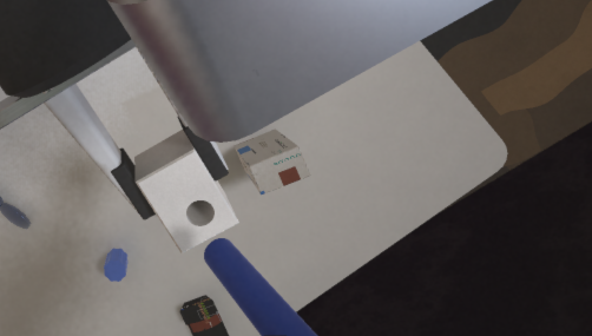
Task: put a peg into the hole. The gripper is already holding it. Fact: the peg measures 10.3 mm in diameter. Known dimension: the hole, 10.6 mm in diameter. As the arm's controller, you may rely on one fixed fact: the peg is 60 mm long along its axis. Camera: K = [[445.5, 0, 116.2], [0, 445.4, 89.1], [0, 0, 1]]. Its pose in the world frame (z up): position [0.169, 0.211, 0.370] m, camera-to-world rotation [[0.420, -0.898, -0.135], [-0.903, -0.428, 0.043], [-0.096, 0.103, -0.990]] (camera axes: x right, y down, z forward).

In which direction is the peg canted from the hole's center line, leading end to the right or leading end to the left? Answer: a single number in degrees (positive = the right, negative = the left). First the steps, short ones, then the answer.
Leading end at (218,252)
30 mm back along its center line: (273,318)
If it were straight, that would be at (242,320)
The difference has a component of 30.9 px to the right
At about 4.02 px/mm, that's 30.9 / 4.02 = 7.7 mm
Its back end leans asin(7.7 / 30) = 15° that way, so its leading end points to the left
Final answer: -15
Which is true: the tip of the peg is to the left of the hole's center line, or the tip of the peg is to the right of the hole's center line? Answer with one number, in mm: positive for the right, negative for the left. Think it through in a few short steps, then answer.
Leading end at (218,252), hole at (200,213)
Gap along the axis ≈ 26.3 mm
Pushed straight in, it lands at (205,213)
Its miss has a component of 4.5 px to the right
Scale that way ≈ 2.69 px/mm
Offset = 4.5 / 2.69 = 1.7 mm
Final answer: 1.7
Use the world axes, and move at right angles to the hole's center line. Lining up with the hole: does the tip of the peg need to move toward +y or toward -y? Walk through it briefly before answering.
Move to the right ≈ -1.7 mm, along [0.69, -0.72, -0.03]
Move away from the viewer ≈ -0.7 mm, along [-0.72, -0.69, -0.11]
y: -1.7 × -0.72 + -0.7 × -0.69 = 1.7 mm
Final answer: +y
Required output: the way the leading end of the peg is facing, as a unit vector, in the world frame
[-0.05, 0.35, -0.94]
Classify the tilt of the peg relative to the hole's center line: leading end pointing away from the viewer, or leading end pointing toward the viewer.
Toward
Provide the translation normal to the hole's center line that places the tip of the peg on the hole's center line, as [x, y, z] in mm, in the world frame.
[-0.7, 1.7, 0.1]
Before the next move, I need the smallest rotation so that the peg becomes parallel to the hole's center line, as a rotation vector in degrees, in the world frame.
[-15, -6, -2]
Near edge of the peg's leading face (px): (214,239)
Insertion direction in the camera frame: [0.03, -0.20, 0.98]
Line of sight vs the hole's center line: 28 degrees
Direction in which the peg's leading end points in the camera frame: [-0.25, -0.21, 0.95]
